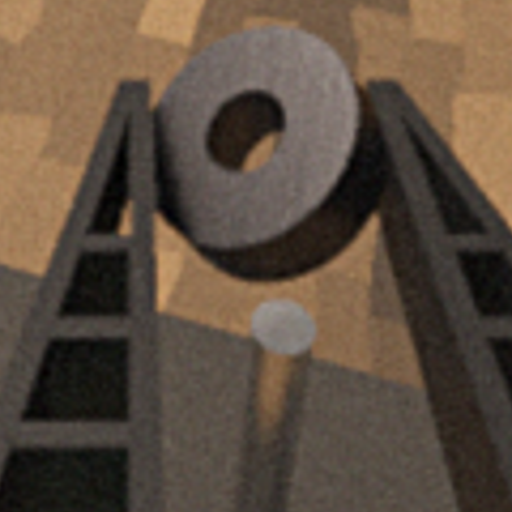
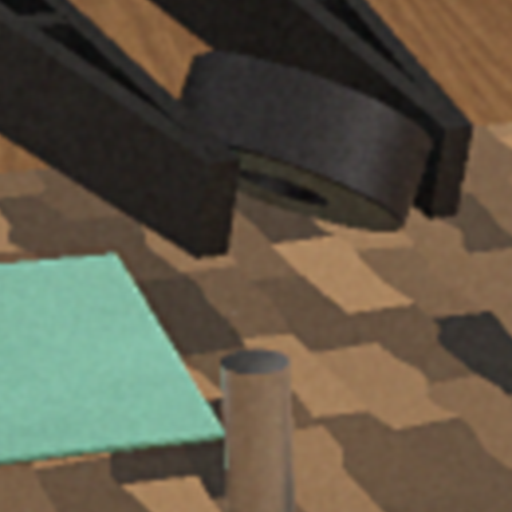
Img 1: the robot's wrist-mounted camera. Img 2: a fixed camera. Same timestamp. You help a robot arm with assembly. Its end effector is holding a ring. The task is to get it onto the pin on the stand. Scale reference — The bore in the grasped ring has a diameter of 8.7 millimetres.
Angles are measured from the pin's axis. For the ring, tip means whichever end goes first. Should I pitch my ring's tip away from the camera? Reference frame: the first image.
No.

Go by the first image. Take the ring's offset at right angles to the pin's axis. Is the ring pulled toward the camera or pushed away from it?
pushed

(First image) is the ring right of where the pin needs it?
no

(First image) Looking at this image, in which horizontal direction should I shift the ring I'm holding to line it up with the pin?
To the right.

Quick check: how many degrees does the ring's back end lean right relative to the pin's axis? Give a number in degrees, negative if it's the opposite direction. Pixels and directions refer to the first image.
-28
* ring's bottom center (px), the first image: (282, 171)
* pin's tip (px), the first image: (283, 326)
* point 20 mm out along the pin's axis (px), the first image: (303, 185)
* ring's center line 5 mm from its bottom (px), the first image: (260, 146)
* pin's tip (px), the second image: (255, 361)
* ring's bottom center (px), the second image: (284, 188)
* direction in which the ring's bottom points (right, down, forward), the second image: [-0.30, 0.95, -0.08]
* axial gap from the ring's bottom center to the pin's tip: 18 mm
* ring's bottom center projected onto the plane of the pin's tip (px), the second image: (290, 370)
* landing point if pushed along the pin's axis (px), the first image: (266, 294)

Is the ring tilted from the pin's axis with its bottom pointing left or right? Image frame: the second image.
left

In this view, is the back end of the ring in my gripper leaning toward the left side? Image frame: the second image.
No

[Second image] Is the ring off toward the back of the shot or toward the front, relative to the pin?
Toward the front

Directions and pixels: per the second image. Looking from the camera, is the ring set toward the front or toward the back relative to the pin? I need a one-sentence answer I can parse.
It is set toward the front.
